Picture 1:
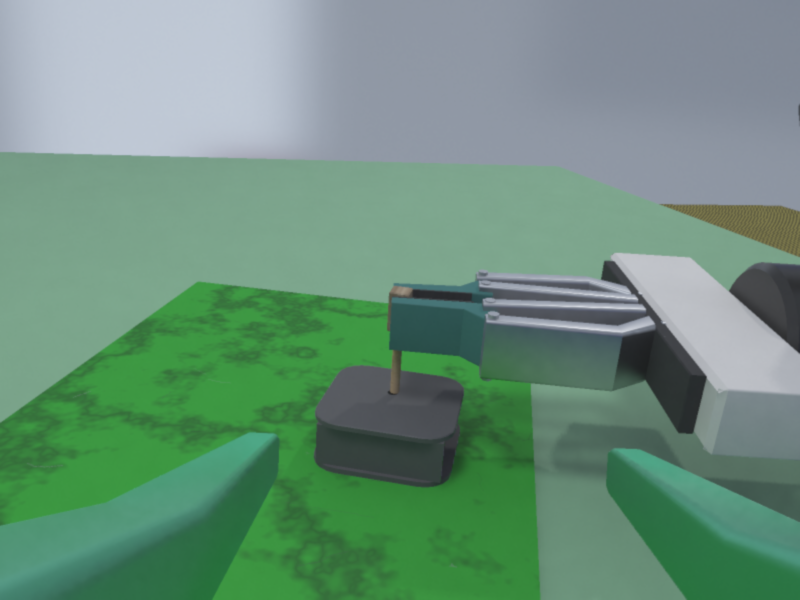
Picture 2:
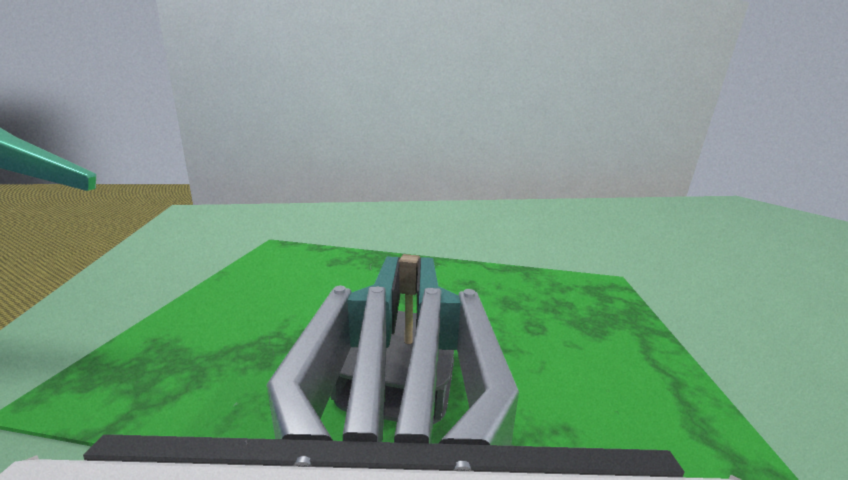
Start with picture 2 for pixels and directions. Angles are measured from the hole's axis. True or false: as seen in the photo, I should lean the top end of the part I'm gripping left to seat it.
False

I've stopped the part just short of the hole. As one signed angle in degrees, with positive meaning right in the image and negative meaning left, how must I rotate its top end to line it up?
2°

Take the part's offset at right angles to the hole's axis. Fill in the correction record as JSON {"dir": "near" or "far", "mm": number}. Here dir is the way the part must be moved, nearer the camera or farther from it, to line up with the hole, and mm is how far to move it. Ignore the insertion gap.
{"dir": "far", "mm": 1.0}

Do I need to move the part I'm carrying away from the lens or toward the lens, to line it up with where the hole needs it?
I need to move it away from the lens.
